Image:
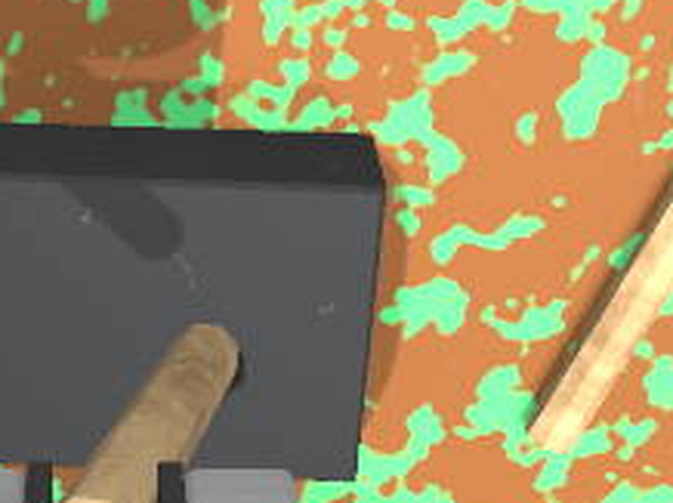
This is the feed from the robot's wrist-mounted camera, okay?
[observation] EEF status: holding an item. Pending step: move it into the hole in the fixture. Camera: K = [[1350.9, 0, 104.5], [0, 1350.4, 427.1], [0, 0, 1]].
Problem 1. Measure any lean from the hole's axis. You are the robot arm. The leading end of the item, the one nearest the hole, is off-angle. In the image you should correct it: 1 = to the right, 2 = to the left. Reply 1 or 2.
2
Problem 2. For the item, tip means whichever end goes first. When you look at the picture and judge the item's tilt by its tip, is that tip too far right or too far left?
The tip is too far right.
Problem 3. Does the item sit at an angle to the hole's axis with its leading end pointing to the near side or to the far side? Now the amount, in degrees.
8° to the far side
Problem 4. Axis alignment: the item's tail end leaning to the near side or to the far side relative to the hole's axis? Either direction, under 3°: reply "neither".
Near side
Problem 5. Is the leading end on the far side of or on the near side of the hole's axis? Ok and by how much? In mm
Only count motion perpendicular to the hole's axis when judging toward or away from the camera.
13.9 mm to the near side
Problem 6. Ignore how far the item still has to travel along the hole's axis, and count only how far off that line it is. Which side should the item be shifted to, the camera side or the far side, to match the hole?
The far side, 13.9 mm.
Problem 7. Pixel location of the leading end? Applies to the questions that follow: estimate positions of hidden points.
[206, 354]
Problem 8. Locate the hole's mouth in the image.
[211, 369]
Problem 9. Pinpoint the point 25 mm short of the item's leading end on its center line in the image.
[169, 413]
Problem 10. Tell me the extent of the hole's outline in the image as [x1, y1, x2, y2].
[180, 340, 242, 397]
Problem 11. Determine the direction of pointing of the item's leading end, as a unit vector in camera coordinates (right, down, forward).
[0.23, -0.31, 0.92]
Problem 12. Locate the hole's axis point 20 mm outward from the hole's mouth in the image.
[207, 430]
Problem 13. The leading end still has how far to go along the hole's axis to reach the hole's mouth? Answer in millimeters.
25.9 mm
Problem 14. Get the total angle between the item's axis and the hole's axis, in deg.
11
